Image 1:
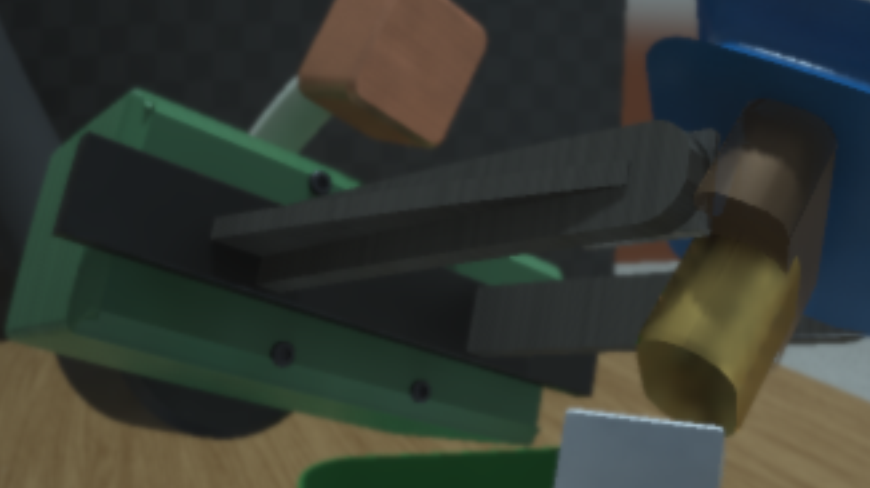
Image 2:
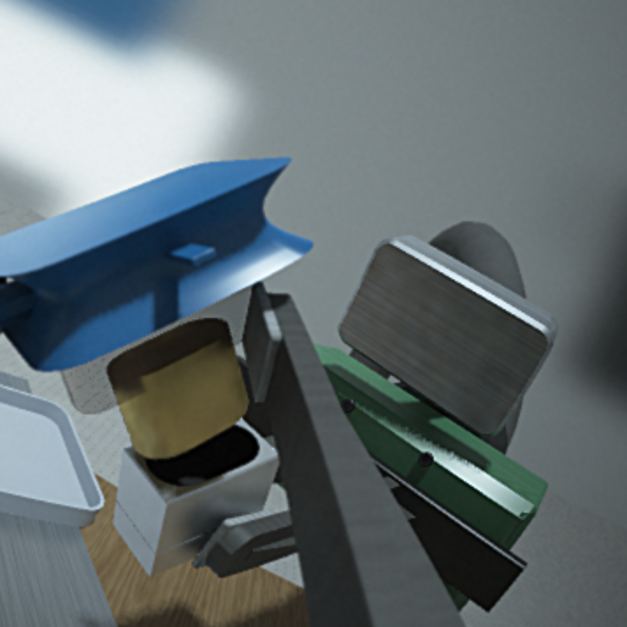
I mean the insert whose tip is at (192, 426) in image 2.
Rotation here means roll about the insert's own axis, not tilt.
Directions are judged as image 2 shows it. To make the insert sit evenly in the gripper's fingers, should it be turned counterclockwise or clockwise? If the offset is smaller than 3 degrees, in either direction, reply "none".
clockwise

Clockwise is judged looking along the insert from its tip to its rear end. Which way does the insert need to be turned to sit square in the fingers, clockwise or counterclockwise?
counterclockwise

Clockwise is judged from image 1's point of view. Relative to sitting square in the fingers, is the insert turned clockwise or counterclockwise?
clockwise

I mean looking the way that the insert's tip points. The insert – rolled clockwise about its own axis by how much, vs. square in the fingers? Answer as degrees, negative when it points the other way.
-26
